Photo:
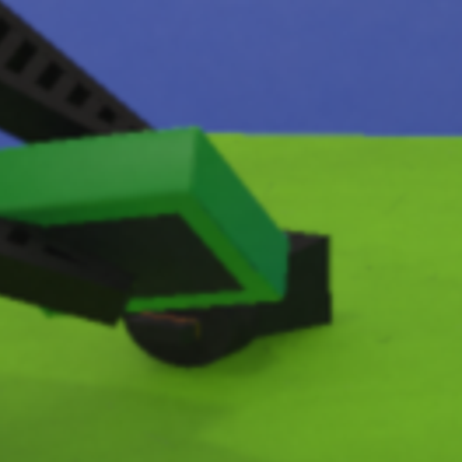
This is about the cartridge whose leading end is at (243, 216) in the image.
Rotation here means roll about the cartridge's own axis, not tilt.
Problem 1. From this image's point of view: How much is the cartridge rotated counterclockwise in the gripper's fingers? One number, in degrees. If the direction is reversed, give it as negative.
25

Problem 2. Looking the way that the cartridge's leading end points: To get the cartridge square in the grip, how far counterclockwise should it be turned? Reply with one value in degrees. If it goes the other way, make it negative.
25
